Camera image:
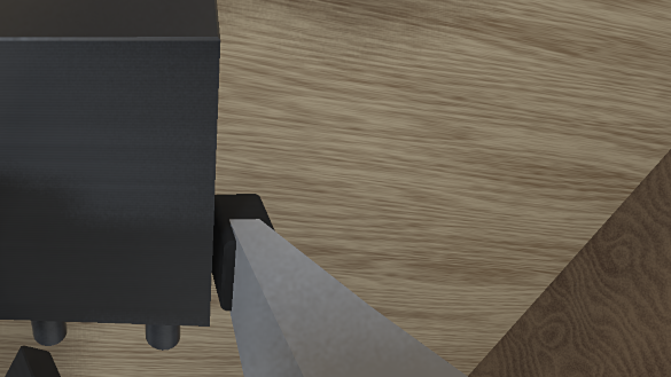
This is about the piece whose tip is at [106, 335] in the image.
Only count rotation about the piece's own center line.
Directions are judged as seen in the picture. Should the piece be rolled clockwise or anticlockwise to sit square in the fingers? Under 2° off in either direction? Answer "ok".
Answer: Anticlockwise

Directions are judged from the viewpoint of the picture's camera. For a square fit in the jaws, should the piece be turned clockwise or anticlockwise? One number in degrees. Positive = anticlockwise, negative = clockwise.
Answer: 6.2
